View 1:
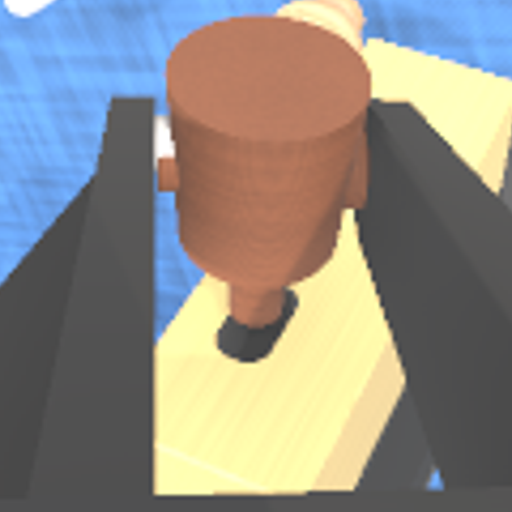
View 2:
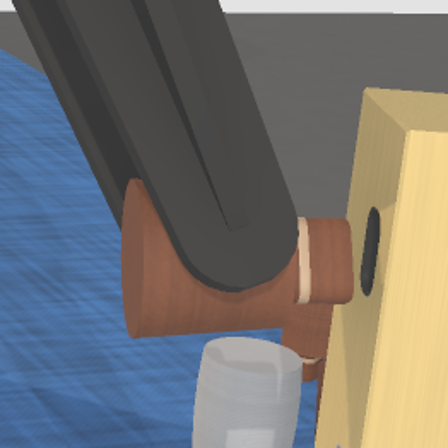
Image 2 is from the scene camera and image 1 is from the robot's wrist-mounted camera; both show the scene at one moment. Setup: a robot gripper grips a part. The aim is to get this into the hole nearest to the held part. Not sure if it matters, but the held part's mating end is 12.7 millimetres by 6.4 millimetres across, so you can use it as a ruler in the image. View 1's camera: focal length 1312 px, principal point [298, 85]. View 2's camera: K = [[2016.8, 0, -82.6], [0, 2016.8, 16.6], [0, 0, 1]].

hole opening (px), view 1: [257, 320]
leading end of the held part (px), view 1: [253, 289]
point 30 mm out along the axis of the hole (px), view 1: [264, 136]
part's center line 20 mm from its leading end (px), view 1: [262, 162]
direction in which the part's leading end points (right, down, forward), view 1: [-0.07, 0.81, 0.58]
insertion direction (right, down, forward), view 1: [-0.05, 0.78, 0.63]
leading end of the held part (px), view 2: [347, 261]
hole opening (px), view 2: [370, 251]
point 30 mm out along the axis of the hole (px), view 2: [171, 237]
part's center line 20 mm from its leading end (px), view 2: [214, 259]
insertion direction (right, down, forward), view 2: [1.00, 0.08, 0.06]
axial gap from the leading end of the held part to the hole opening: 3.6 mm
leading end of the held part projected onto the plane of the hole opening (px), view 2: [371, 262]
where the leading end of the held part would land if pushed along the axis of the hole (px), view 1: [253, 309]
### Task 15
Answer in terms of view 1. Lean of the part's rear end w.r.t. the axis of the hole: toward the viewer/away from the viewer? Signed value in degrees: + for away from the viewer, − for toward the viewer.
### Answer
3
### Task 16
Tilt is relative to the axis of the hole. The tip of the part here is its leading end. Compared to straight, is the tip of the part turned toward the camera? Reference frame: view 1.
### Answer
Yes
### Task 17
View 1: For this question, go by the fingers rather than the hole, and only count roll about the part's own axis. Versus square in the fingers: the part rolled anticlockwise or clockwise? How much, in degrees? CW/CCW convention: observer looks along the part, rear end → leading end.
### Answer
0°
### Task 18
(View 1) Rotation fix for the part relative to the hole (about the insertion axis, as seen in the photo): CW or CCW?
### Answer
CW
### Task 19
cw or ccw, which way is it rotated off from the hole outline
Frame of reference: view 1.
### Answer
ccw
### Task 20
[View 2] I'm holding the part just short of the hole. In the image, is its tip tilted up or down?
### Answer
Up
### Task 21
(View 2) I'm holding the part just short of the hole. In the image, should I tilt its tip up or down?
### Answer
Down
